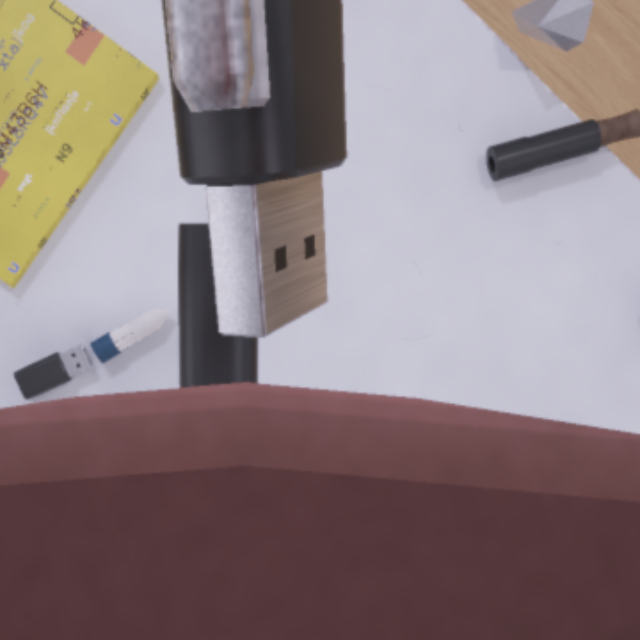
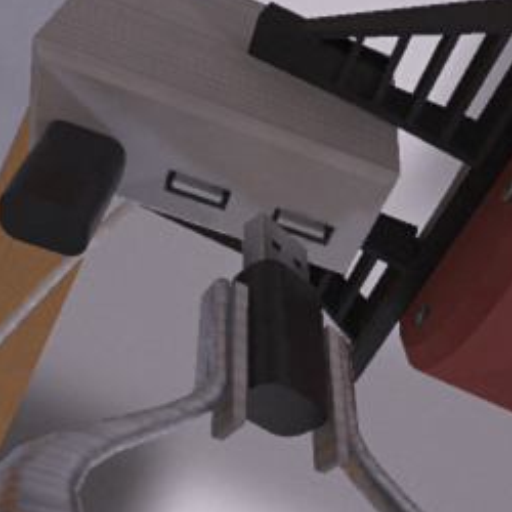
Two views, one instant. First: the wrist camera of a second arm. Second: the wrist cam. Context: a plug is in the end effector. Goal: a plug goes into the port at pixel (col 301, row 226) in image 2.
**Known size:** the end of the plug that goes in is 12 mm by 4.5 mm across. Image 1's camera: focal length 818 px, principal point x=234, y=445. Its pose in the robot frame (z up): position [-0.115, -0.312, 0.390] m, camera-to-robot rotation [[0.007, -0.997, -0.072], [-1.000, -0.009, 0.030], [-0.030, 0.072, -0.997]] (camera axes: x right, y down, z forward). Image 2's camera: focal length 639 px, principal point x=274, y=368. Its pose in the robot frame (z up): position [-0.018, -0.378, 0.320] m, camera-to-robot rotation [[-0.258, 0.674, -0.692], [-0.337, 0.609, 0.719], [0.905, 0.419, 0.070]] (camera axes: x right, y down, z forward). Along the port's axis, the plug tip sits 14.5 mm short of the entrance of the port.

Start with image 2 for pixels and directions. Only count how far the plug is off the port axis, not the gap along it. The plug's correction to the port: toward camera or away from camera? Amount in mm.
Away from camera, 7.4 mm.

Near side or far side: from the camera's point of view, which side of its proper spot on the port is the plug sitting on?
Near side

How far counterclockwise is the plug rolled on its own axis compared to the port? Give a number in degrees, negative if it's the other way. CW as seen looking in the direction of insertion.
-30.5

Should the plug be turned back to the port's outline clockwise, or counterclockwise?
counterclockwise

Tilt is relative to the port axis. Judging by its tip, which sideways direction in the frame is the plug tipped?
Left

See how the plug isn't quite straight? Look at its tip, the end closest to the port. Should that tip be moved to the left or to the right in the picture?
Right

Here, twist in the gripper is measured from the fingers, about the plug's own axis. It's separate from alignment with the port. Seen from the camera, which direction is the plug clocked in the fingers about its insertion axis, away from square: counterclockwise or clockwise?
clockwise

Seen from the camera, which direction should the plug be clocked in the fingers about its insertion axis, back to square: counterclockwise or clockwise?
counterclockwise

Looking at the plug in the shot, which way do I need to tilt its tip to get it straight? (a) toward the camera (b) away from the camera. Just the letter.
b

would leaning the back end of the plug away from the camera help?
no
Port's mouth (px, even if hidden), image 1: x=203, y=498
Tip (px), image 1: x=276, y=318
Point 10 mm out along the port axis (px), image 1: x=202, y=381
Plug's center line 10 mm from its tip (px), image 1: x=268, y=199
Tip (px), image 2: x=276, y=237
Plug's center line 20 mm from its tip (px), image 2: x=278, y=328
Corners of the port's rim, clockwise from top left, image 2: x=276, y=206, x=335, y=227, x=326, y=246, x=268, y=226
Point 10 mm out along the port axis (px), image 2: x=298, y=258
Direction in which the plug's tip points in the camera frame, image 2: [-0.02, -0.82, 0.57]
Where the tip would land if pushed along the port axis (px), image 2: x=283, y=190
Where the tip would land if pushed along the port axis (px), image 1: x=274, y=479

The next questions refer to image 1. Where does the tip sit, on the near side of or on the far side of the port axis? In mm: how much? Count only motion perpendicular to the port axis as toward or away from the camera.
6.0 mm to the far side

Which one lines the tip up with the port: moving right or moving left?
Left

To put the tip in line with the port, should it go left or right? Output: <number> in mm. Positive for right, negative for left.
-6.2

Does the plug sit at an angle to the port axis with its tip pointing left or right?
Right

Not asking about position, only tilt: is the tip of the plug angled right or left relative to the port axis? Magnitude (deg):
4.9° right

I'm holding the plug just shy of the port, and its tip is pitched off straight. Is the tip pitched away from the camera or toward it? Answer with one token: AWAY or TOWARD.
AWAY

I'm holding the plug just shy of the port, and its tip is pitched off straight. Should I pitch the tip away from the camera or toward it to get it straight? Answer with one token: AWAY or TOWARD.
TOWARD
